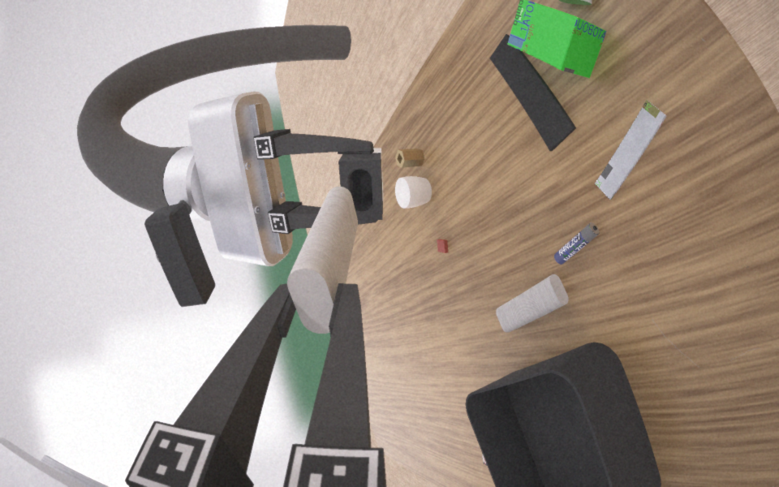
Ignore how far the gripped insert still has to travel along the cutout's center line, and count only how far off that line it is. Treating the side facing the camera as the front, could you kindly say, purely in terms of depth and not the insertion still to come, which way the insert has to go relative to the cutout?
Toward the front
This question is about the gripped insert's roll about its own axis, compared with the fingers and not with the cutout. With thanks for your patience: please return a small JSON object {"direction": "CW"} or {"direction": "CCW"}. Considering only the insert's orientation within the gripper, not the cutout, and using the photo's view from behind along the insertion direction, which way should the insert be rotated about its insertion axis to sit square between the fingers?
{"direction": "CW"}
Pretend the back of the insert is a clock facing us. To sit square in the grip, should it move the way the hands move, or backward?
It should move the way the hands move, 9°.
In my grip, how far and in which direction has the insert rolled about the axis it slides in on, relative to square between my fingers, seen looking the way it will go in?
9° counterclockwise
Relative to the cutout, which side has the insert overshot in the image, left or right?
Left
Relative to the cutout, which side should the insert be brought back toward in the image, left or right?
Right
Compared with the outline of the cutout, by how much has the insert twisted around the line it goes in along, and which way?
Anticlockwise, 9°.
